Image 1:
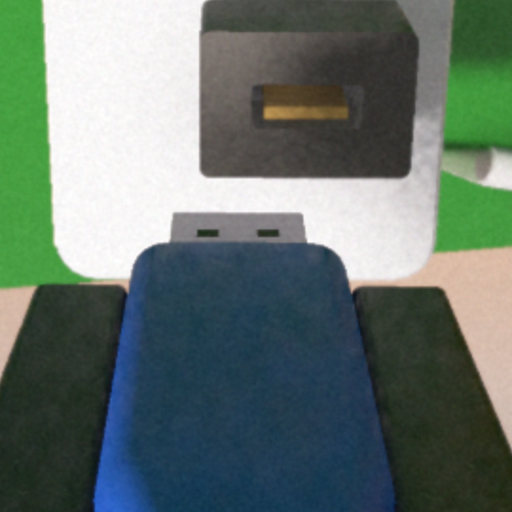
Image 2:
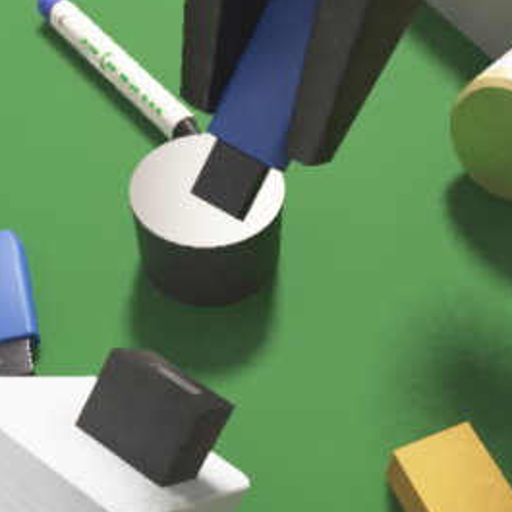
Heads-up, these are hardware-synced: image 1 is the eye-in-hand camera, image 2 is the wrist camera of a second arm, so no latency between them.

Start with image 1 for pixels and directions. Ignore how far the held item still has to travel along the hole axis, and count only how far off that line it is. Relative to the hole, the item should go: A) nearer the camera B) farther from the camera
A
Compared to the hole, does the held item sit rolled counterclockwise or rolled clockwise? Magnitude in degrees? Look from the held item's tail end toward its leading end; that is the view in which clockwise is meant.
0°
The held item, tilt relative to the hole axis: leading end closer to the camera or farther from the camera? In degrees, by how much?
0°
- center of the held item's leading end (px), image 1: [237, 234]
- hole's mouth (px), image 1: [306, 107]
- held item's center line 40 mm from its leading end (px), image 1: [242, 455]
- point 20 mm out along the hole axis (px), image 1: [317, 161]
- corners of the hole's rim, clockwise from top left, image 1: [251, 84], [363, 85], [361, 129], [251, 128]
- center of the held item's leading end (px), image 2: [216, 208]
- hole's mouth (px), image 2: [174, 377]
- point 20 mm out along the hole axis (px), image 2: [218, 294]
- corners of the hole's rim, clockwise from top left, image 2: [146, 362], [158, 362], [203, 393], [192, 393]
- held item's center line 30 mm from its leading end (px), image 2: [288, 66]
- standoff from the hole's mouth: 35.0 mm
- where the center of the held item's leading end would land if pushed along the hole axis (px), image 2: [140, 358]
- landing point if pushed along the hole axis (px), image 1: [234, 125]
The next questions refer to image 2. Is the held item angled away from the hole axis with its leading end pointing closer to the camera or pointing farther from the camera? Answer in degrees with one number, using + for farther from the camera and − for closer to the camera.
0
